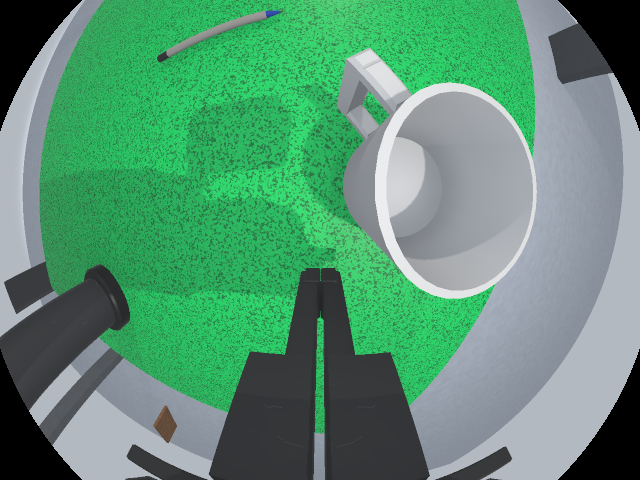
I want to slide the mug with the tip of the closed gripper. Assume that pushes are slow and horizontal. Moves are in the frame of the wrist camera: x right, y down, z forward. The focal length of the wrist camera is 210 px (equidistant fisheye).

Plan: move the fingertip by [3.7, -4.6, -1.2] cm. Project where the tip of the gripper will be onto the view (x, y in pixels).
[386, 209]

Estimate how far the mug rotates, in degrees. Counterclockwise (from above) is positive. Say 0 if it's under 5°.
0
